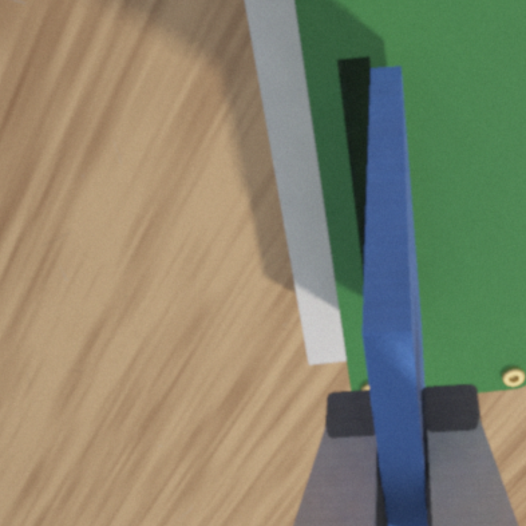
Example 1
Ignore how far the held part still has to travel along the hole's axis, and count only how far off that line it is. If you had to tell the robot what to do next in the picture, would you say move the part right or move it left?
I'd say move it left.
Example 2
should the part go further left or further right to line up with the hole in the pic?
further left
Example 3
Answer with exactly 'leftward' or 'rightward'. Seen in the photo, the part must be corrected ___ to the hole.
leftward
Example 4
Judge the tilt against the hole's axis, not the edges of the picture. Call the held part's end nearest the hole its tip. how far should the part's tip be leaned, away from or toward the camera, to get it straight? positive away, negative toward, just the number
+2.0°
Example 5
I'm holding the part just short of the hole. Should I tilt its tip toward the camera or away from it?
Away from the camera.
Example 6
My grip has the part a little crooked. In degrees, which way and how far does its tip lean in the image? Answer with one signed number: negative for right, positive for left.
-3.5°
